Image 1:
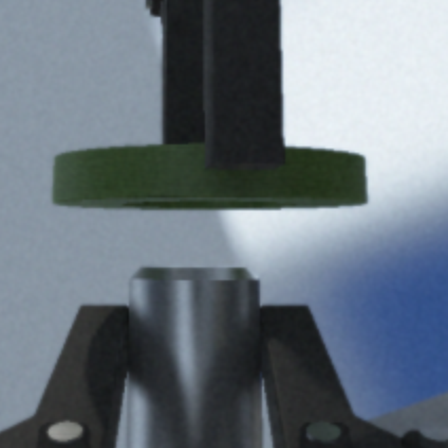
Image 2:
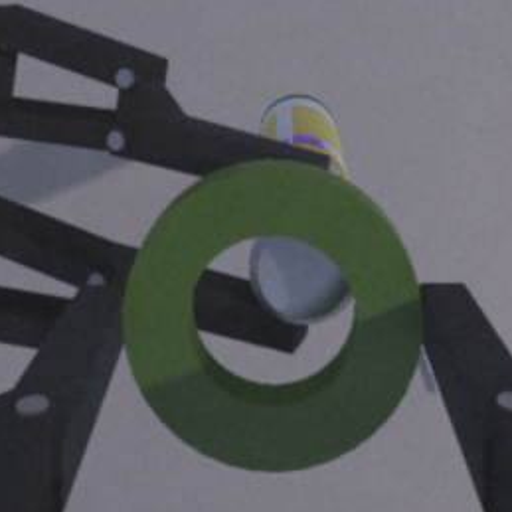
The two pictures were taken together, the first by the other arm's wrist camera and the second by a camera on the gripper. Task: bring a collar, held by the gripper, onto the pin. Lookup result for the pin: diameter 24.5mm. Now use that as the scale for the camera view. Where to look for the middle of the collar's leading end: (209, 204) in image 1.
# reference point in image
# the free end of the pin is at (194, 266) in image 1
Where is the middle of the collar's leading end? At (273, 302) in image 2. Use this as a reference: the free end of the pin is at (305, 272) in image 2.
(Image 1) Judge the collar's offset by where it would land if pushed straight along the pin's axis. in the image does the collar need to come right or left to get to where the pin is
left
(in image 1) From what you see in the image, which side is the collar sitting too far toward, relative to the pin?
The right
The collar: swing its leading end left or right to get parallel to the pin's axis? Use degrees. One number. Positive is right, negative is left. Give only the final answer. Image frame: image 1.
0
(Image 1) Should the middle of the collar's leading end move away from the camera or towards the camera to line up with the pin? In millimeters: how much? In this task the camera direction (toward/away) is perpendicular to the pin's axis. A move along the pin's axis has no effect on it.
away, 6.3 mm
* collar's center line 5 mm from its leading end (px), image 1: (209, 177)
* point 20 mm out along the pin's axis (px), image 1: (194, 157)
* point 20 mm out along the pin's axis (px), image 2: (307, 313)
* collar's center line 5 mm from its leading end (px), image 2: (272, 313)
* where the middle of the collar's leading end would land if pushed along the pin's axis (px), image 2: (274, 281)
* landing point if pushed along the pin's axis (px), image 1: (210, 267)
